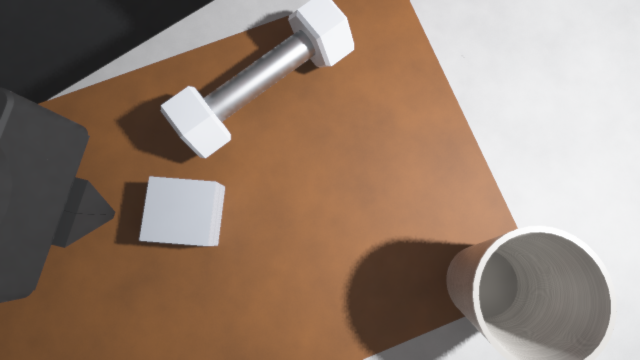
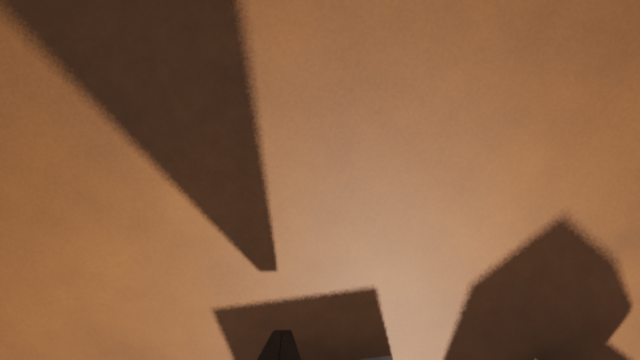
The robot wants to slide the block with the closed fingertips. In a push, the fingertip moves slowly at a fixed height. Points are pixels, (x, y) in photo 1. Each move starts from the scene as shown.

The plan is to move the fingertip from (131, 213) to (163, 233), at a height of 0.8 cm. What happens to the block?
It slides, and turns counterclockwise by about 20° (seen from above).

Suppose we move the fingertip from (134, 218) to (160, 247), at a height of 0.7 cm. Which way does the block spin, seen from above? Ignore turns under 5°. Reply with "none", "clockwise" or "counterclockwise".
counterclockwise

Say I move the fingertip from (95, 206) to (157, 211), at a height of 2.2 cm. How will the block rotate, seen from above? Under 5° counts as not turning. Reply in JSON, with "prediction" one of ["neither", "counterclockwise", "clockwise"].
{"prediction": "neither"}

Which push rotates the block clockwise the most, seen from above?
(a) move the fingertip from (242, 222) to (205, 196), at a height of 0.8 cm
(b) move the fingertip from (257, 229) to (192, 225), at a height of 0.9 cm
(b)

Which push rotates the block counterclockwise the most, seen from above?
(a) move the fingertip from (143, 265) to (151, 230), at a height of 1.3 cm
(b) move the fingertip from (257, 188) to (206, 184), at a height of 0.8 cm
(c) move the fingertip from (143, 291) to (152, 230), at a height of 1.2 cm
(b)
